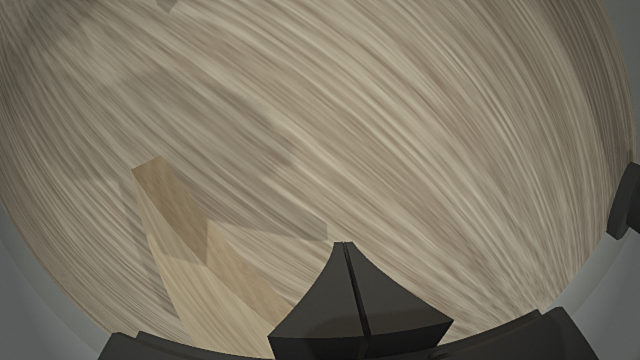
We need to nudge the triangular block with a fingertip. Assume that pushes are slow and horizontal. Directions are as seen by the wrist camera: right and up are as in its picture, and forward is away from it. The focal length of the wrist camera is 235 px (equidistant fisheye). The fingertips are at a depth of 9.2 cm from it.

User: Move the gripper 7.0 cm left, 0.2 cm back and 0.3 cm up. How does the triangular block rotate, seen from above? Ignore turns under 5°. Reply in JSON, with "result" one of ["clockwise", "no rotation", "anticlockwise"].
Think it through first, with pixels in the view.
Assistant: The push goes from (342, 249) to (181, 235).
In the view, it goes mostly left.
The center of mass is at (223, 304). Projected to the push's height, it's at (225, 298).
The push's line passes above the center of mass.
Pushing left, above the center of mass, turns it counterclockwise.
Answer: {"result": "anticlockwise"}
